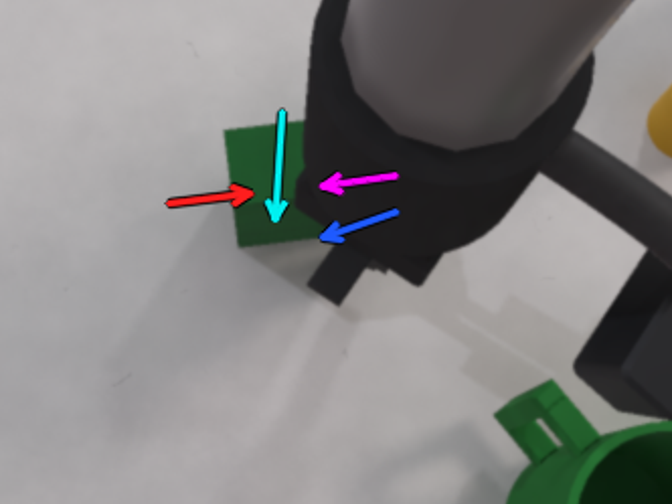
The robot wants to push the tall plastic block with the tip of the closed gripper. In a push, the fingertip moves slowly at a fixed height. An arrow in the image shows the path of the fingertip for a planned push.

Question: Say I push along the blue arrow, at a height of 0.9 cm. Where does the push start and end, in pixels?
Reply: From [395, 212] to [323, 237]

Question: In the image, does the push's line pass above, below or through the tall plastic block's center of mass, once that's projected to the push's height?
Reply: Below it

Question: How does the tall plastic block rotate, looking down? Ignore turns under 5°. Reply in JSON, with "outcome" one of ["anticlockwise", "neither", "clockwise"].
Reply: {"outcome": "clockwise"}
